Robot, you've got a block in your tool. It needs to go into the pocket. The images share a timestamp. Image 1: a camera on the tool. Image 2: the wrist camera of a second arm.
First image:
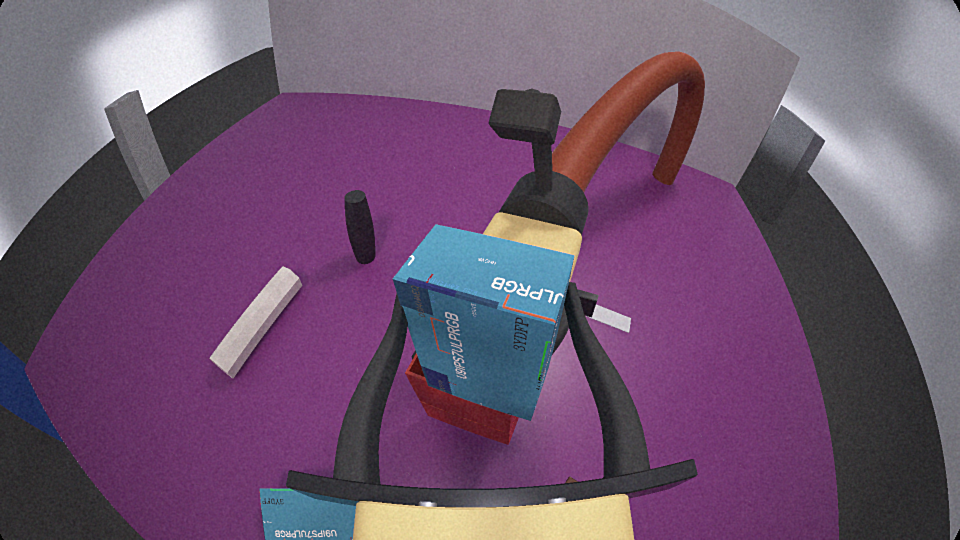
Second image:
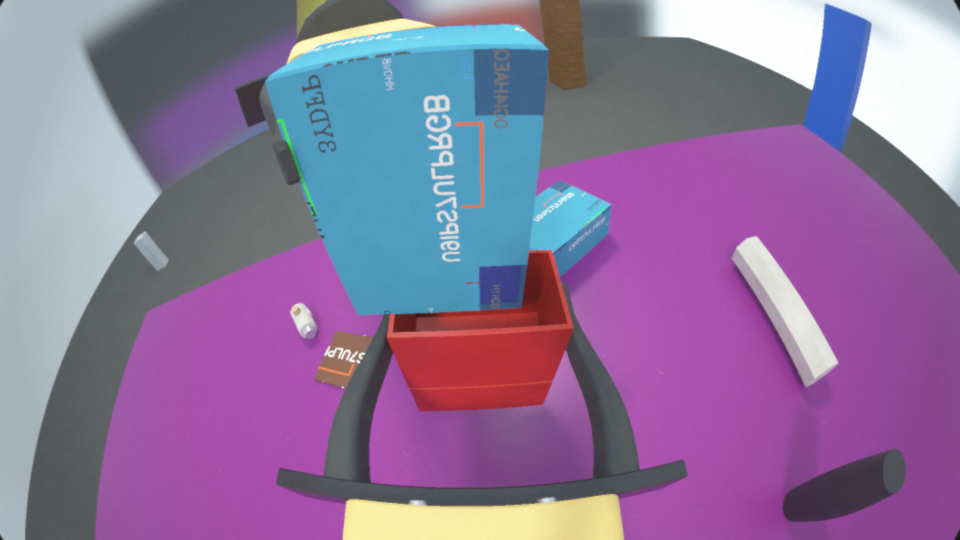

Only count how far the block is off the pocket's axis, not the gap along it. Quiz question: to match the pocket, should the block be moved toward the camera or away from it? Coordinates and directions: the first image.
Away from it
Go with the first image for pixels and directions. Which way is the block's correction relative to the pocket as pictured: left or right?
Left
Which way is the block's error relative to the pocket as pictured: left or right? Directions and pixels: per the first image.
Right
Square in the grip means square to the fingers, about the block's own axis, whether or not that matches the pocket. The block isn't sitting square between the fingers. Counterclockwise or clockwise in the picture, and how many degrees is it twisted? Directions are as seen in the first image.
Clockwise, 22°
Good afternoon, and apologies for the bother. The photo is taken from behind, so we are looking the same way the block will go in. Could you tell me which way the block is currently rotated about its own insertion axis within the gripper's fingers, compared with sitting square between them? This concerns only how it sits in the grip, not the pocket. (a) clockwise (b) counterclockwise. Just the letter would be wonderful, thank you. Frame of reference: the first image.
a
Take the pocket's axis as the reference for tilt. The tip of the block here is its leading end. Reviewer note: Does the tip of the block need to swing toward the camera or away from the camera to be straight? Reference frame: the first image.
The tip needs to swing 2° away from the camera.
